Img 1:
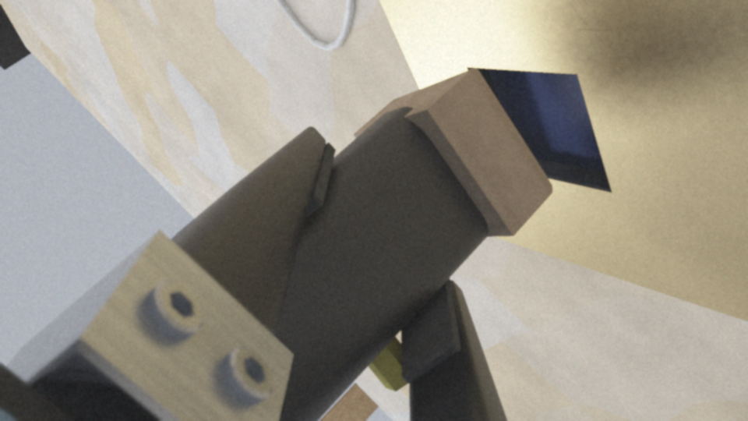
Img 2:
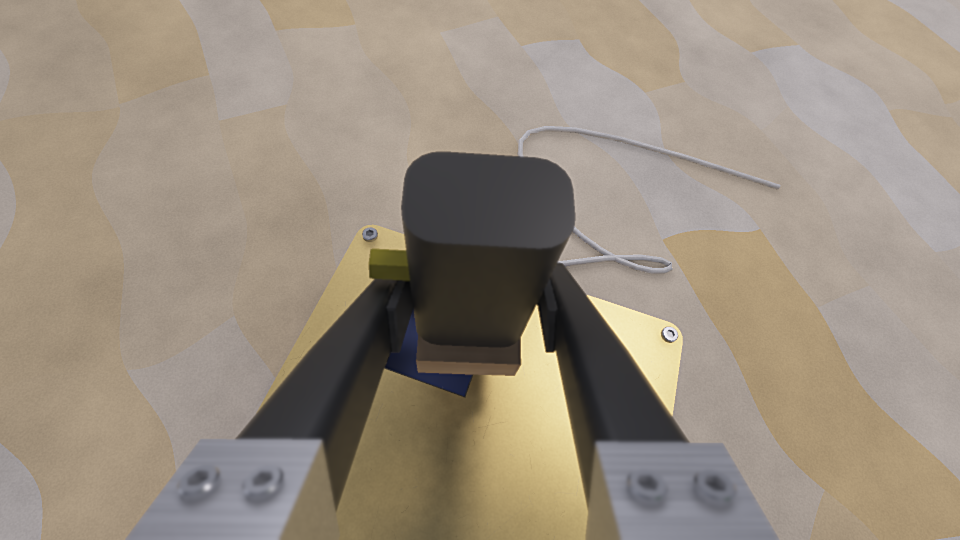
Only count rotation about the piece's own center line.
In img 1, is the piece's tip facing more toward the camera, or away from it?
away

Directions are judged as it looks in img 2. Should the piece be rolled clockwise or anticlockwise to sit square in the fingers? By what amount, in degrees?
anticlockwise, 1°

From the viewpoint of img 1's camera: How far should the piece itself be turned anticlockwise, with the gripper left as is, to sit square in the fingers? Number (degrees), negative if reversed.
1
